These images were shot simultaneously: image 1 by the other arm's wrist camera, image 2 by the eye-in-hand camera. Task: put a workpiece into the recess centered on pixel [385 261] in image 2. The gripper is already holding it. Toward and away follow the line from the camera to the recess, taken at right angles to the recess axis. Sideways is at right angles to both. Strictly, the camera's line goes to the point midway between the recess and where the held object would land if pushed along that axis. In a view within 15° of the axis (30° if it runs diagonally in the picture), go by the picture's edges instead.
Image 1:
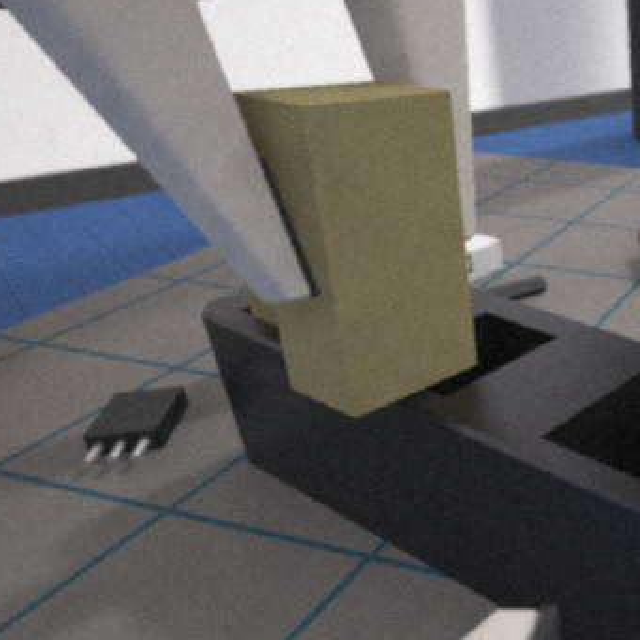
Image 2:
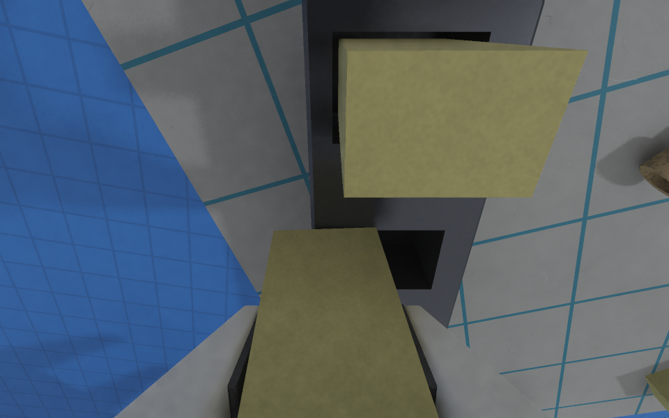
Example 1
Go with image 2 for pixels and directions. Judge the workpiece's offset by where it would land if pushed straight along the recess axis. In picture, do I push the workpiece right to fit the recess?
Yes
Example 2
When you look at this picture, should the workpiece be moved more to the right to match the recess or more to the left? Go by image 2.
right
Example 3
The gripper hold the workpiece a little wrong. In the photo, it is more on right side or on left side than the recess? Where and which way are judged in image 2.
Left side
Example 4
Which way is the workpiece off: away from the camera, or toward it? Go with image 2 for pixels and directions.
toward
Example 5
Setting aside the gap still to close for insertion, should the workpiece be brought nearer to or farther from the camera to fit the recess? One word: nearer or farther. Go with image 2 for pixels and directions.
farther
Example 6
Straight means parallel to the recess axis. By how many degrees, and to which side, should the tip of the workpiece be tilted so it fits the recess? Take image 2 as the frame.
3.3° to the right
